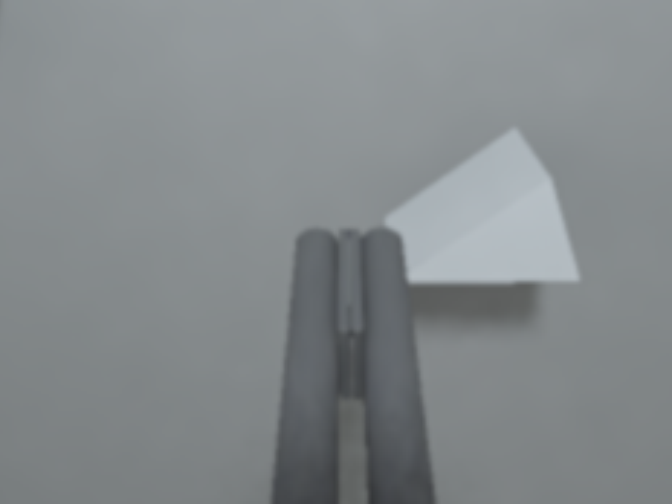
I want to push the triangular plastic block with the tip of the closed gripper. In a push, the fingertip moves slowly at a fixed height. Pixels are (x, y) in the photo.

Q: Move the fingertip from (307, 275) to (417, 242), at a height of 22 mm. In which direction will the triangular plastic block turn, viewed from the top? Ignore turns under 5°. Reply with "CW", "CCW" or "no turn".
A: no turn
